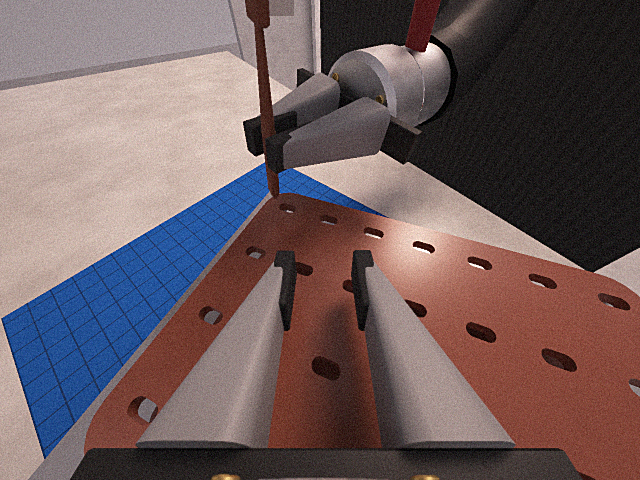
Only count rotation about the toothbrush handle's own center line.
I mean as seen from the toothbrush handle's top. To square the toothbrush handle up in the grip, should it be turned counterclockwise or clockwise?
counterclockwise

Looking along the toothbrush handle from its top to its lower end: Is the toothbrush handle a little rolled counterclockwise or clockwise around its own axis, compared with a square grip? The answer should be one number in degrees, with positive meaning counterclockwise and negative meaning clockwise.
-14.5

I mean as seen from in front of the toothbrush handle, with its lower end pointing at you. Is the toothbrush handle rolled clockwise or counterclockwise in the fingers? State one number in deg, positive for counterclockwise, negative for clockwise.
14.5
